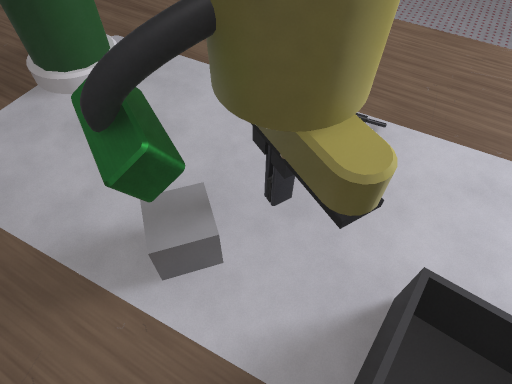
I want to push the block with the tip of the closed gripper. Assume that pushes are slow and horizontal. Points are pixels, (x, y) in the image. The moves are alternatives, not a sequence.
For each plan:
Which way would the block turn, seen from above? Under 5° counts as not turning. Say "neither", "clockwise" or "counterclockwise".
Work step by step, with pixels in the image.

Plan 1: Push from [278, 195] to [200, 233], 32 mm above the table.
Center of mass: [182, 231]
Looking along the push, its line passes 15 mm left of the center of mass.
Pushing on the left turns it clockwise.
Answer: clockwise

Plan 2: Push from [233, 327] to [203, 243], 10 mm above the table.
Center of mass: [182, 231]
Looking along the push, its line passes 11 mm right of the center of mass.
Pushing on the right turns it counterclockwise.
Answer: counterclockwise
